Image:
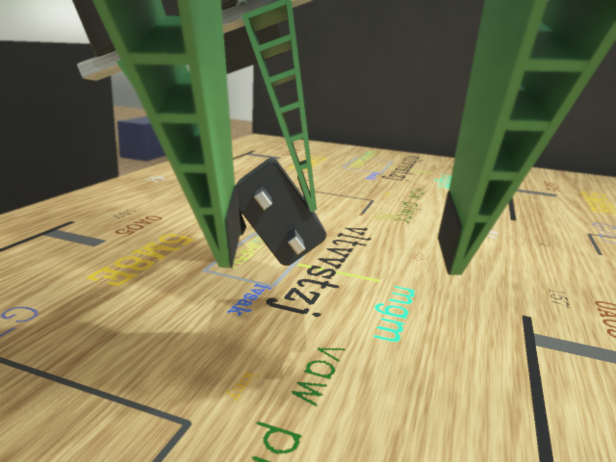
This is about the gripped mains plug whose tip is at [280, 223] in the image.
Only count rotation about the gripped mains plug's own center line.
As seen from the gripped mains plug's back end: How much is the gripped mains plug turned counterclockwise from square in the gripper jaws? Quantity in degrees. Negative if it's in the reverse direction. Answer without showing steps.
-17
